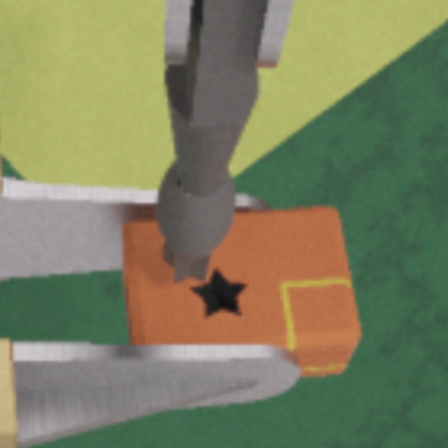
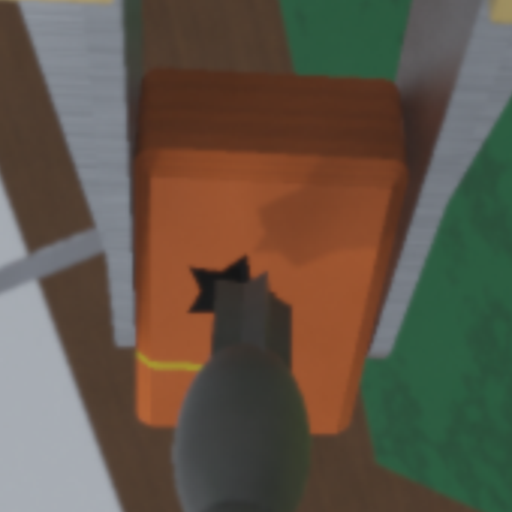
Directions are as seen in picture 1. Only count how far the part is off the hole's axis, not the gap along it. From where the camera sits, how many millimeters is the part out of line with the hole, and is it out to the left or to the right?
6.5 mm, to the left

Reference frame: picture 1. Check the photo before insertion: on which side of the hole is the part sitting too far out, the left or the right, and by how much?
The left, 6.5 mm

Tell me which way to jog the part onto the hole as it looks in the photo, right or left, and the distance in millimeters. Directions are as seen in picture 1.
Right, 6.5 millimeters

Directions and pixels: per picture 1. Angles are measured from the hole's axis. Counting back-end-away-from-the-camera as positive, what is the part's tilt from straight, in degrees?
-2 degrees

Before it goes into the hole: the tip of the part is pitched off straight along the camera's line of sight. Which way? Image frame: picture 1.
Away from the lens
